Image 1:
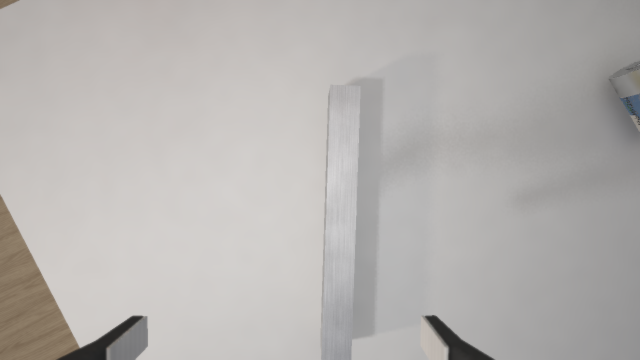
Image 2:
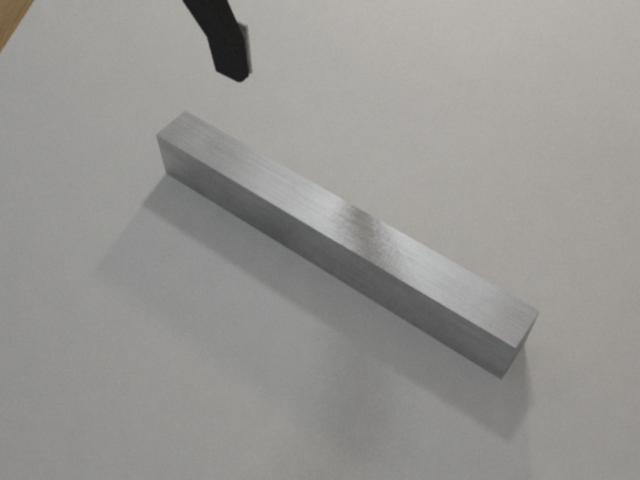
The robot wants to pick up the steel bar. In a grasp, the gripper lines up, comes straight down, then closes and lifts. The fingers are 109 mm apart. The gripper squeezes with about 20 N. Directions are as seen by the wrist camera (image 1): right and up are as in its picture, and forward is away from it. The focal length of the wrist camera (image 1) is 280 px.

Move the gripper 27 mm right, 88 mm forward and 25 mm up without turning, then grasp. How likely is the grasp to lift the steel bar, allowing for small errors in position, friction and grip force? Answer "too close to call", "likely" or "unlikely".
unlikely

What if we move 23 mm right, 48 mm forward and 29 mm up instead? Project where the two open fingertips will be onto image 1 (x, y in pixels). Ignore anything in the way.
[239, 233] and [430, 235]

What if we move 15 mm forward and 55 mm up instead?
[168, 189] and [408, 192]

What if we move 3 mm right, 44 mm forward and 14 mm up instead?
[201, 263] and [397, 264]

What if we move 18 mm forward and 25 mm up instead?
[172, 256] and [406, 257]

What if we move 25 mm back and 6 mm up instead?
[98, 356] and [448, 355]
